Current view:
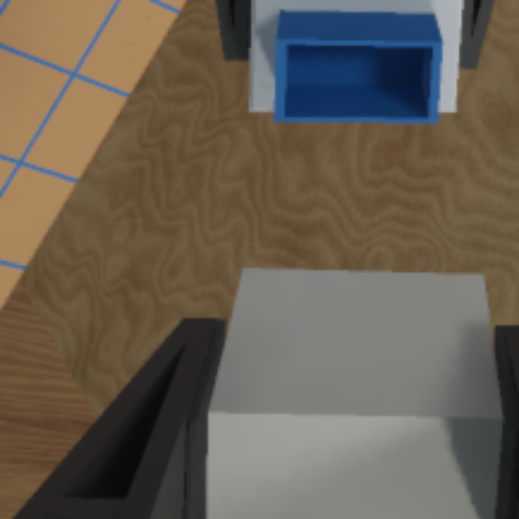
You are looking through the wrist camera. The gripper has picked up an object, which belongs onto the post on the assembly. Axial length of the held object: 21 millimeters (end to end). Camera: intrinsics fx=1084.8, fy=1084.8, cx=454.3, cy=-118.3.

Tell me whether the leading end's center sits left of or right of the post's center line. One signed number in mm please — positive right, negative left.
-1

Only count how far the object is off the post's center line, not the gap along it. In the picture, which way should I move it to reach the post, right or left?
right

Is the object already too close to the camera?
No

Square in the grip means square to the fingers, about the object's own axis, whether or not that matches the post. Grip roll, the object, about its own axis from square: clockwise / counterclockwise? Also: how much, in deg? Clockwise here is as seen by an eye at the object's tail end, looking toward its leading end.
0 degrees

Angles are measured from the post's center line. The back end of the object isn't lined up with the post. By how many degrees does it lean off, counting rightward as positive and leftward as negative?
-4°
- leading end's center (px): [361, 331]
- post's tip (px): [358, 81]
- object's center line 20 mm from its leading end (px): [353, 478]
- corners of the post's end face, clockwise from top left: [276, 39], [443, 42], [437, 123], [273, 121]
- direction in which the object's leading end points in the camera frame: [-0.05, -0.22, 0.97]

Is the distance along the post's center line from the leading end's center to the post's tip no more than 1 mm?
no
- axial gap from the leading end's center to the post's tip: 32 mm
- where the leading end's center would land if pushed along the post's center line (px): [353, 179]
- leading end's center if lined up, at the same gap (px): [367, 210]
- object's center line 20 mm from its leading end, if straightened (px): [368, 478]
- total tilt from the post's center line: 4 degrees
